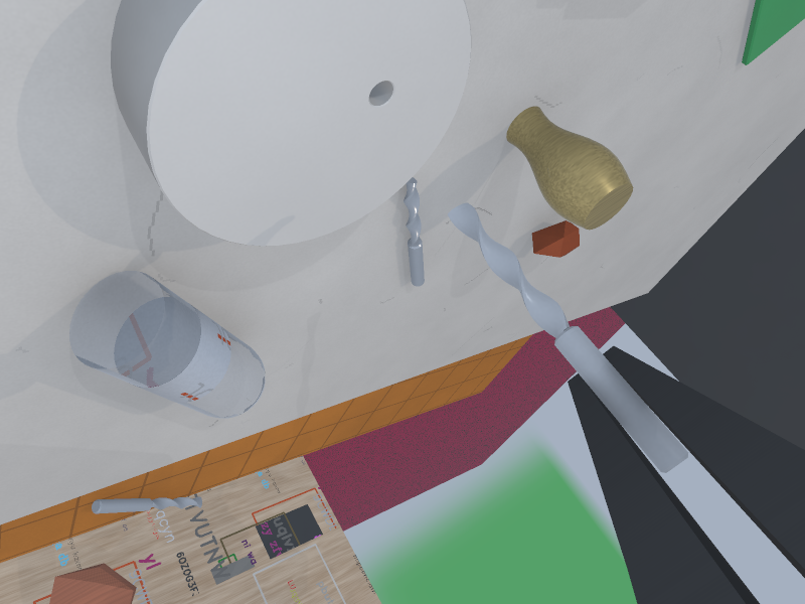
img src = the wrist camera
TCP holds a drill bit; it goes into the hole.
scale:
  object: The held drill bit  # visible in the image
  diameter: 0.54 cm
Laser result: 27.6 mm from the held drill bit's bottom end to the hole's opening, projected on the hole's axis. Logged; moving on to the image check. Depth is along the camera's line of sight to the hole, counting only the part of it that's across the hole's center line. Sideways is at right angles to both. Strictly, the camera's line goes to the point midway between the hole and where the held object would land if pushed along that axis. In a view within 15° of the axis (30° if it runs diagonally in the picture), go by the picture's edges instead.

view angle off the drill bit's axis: 60 degrees
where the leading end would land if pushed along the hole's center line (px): (389, 129)
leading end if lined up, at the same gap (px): (455, 177)

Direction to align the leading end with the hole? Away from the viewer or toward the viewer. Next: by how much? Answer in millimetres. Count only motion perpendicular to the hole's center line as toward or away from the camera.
toward, 10.0 mm

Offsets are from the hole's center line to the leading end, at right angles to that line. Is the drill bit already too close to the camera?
No
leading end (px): (458, 209)
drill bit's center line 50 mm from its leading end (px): (623, 403)
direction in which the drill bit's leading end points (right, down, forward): [-0.52, -0.73, 0.44]
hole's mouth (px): (382, 94)
